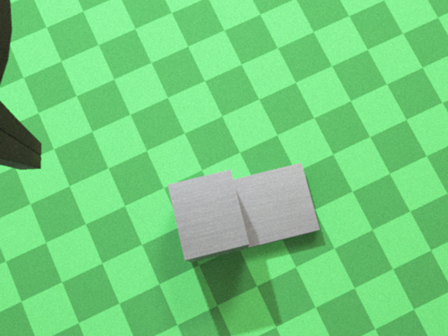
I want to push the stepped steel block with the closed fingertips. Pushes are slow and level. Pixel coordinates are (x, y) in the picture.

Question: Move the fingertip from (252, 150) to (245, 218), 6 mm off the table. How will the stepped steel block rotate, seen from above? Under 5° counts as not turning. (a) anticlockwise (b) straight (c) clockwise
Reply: c

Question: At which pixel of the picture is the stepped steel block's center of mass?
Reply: (223, 215)
